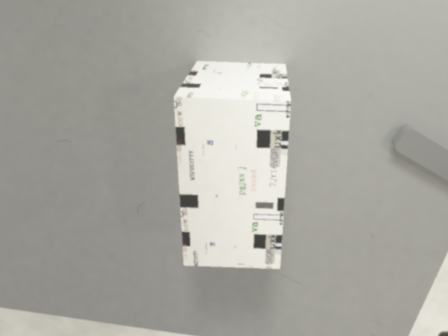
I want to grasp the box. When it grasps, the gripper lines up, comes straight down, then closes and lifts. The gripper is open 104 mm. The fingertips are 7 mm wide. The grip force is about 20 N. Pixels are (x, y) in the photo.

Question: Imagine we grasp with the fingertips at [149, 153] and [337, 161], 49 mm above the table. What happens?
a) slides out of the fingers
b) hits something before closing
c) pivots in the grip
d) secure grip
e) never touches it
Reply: d
